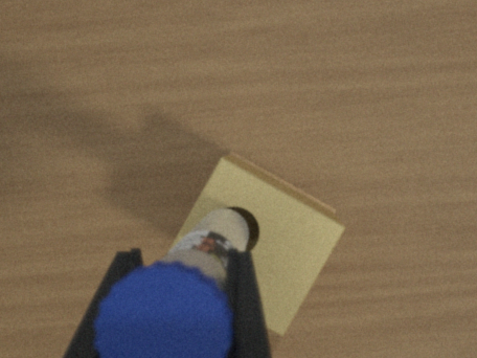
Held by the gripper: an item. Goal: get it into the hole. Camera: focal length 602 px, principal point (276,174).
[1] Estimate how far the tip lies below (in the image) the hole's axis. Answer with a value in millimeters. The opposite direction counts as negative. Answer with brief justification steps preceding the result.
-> Tip at (223,233), hole at (234,232)
Gap along the axis ≈ 3.1 mm
Pushed straight in, it lands at (224,232)
Its miss has a component of 0.0 px toward the bottom of the picture
Scale that way ≈ 2.61 px/mm
Offset = 0.0 / 2.61 = 0.0 mm
Answer: 0.0

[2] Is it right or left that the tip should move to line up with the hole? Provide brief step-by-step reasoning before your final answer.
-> Tip at (223,233), hole at (234,232)
Gap along the axis ≈ 3.1 mm
Pushed straight in, it lands at (224,232)
Its miss has a component of 9.5 px left
Scale that way ≈ 2.62 px/mm
Offset = 9.5 / 2.62 = 3.6 mm
Answer: Right

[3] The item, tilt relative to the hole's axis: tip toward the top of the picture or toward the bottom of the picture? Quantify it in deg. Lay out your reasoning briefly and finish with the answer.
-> Tip at (223,233)
50 mm back along its center line: (209,257)
If it were straight, that would be at (209,257)
The difference has a component of 0.0 px toward the bottom of the picture
At about 3.38 px/mm, that's 0.0 / 3.38 = 0.0 mm
Its back end leans asin(0.0 / 50) = 0° that way
Answer: 0 deg
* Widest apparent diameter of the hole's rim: 51 px
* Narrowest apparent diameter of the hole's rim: 50 px
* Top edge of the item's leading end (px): (223,210)
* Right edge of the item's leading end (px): (246,233)
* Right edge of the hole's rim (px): (259,232)
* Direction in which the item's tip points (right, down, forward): [0.00, -0.04, 1.00]
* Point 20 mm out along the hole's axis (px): (230,240)
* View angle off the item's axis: 9 deg
